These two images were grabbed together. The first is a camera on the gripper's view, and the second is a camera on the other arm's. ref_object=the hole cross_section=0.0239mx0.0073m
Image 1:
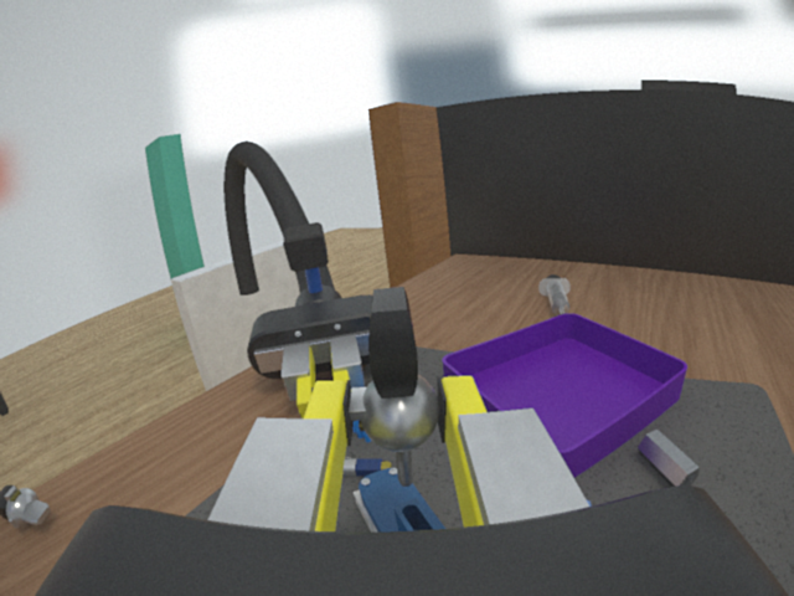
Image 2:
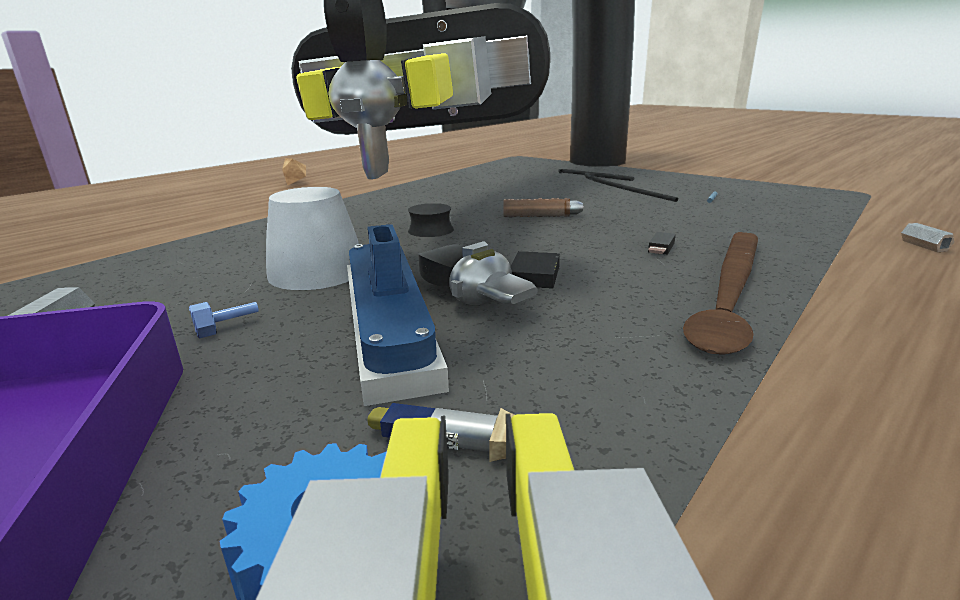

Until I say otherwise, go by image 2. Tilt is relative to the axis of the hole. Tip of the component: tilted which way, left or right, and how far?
1.8° to the right
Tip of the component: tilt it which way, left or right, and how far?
1.8° to the left
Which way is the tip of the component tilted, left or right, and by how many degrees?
Right, 1.8 degrees
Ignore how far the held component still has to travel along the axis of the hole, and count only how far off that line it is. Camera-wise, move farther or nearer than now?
Farther
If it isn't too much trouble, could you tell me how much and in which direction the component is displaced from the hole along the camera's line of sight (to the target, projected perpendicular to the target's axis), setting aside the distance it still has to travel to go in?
7.0 mm toward the camera
